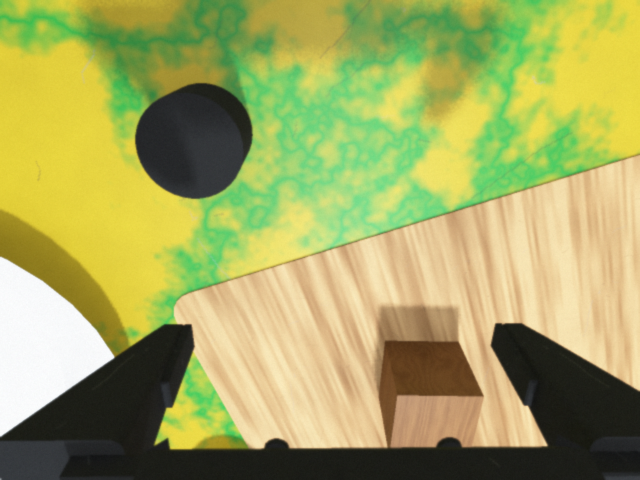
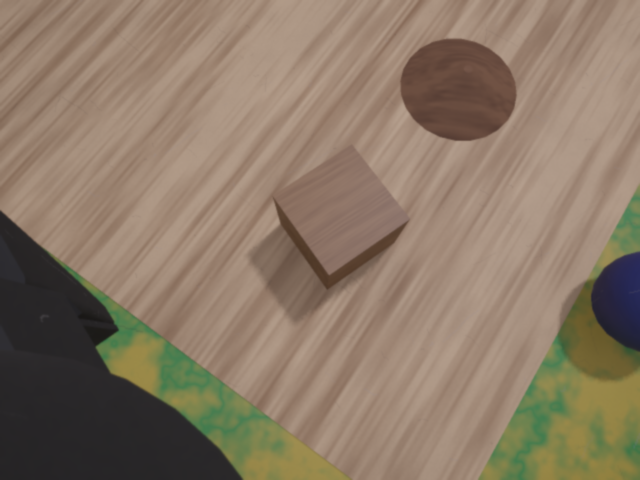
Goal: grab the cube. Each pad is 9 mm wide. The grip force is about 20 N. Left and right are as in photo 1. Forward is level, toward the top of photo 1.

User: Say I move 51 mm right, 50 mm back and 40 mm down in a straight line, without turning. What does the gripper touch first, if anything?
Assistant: Nothing
